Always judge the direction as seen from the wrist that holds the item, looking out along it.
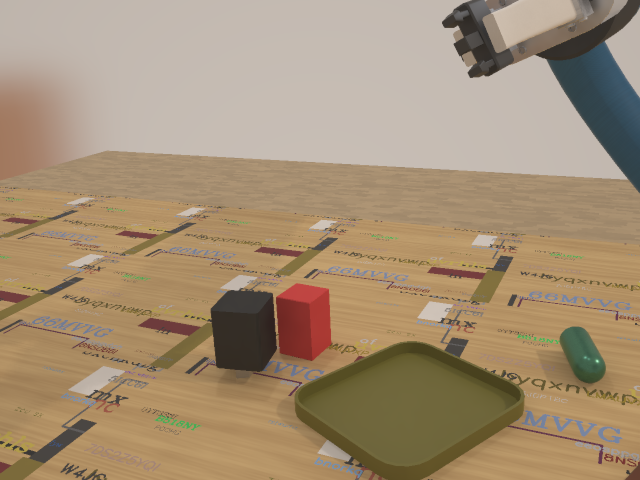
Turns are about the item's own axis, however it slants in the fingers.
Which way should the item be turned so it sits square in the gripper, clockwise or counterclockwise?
Counterclockwise
